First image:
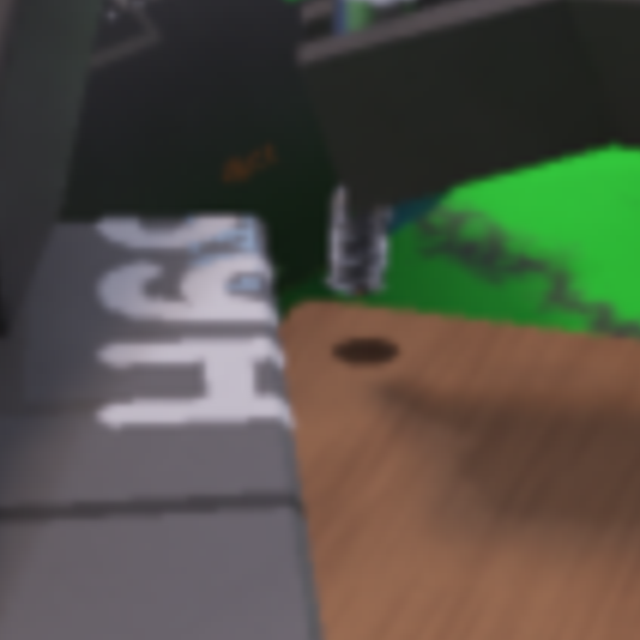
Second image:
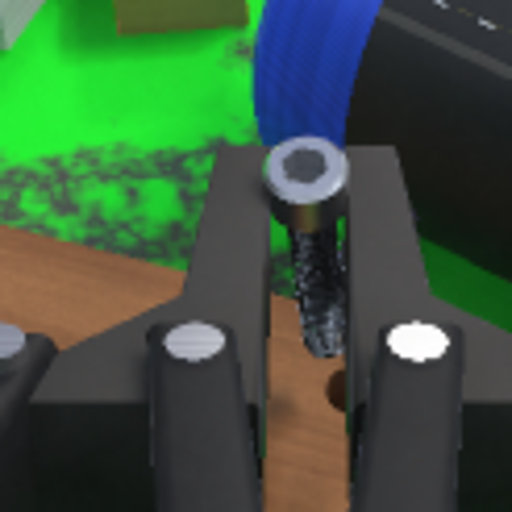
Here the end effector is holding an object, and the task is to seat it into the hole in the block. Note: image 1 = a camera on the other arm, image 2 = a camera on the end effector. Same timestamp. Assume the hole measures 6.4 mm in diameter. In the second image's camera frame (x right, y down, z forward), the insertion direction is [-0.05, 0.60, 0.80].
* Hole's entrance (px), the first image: (366, 351)
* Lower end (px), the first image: (356, 283)
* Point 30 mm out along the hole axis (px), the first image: (369, 50)
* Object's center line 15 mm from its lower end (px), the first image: (367, 136)
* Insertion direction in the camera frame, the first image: [-0.04, 0.96, 0.28]
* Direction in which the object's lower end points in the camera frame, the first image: [-0.10, 0.93, 0.35]
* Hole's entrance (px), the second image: (354, 390)
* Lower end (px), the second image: (326, 340)
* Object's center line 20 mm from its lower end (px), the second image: (312, 231)
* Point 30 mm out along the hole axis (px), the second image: (362, 217)
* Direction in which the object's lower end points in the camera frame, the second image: [0.03, 0.55, 0.83]
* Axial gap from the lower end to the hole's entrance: 8.3 mm
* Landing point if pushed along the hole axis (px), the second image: (325, 383)
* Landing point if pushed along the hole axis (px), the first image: (356, 365)

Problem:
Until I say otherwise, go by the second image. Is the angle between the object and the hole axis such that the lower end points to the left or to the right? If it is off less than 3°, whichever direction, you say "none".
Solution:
Right

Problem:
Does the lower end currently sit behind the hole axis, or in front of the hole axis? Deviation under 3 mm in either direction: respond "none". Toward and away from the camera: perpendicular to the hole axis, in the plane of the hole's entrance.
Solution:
none

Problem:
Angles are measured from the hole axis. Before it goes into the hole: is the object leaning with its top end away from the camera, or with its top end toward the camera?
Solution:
toward

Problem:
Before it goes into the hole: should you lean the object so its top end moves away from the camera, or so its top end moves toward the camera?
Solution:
away
